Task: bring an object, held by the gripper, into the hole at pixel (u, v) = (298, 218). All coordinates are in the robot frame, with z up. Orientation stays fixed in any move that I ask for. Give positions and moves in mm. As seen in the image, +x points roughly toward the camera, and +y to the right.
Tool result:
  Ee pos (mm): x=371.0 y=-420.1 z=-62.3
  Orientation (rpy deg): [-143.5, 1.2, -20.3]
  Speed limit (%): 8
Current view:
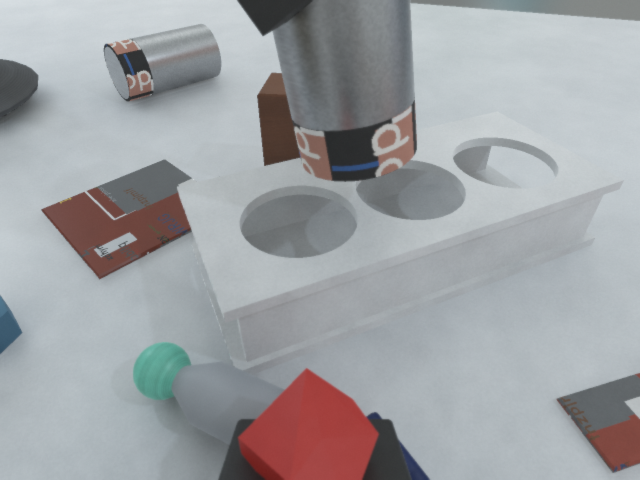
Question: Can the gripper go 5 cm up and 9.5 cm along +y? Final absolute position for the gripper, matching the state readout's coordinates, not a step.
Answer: x=371.0 y=-325.1 z=-12.3
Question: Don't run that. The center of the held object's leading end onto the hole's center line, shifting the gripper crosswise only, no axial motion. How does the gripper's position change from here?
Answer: x=9.9 y=-16.8 z=0.0
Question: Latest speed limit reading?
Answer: 8%
